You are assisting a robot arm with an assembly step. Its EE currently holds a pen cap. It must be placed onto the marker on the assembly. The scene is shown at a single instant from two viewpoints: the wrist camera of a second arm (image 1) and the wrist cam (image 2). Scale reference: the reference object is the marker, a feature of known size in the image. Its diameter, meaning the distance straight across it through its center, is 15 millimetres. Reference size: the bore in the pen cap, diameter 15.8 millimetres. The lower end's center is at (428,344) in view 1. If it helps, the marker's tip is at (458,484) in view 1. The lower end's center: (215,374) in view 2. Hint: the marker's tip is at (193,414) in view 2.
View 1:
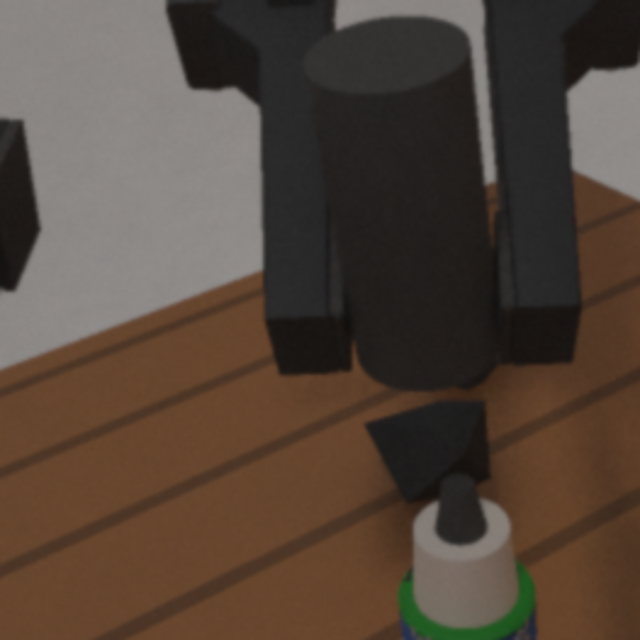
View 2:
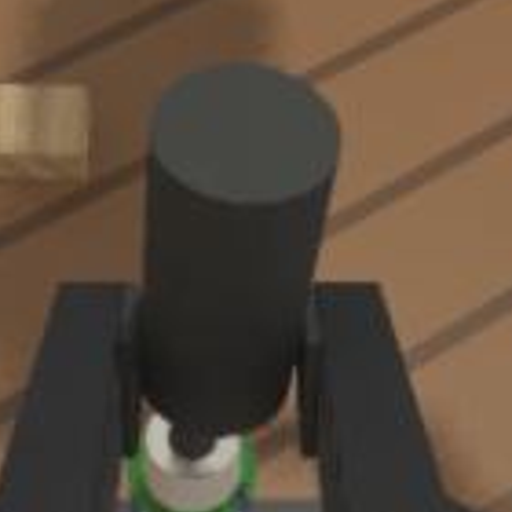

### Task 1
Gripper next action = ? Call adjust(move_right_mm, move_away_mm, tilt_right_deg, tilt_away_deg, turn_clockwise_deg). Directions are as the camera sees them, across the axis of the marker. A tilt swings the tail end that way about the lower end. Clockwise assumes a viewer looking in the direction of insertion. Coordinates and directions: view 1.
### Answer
adjust(2.5, -4.0, 3, 7, 0)
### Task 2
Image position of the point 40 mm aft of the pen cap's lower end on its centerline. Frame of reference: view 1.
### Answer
(390,78)
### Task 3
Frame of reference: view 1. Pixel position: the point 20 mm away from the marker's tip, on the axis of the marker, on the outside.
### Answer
(448,361)
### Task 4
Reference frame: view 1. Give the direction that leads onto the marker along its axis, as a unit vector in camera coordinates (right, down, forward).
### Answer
[0.09, 0.89, 0.44]
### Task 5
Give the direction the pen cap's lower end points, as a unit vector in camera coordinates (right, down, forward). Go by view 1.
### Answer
[0.13, 0.83, 0.54]
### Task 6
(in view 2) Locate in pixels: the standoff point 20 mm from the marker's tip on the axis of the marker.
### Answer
(195,347)
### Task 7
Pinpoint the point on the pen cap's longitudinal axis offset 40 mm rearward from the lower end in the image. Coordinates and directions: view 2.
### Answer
(242,154)
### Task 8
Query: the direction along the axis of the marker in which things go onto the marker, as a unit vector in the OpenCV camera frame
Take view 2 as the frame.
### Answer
[-0.03, 0.46, 0.89]
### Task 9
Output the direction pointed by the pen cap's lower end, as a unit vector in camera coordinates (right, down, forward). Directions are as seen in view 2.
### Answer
[-0.07, 0.57, 0.82]
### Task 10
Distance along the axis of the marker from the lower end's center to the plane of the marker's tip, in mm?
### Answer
20 mm
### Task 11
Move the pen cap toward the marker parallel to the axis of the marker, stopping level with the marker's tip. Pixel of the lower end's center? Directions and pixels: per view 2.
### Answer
(211,440)
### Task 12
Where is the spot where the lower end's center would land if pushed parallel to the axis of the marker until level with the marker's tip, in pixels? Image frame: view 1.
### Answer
(438,467)
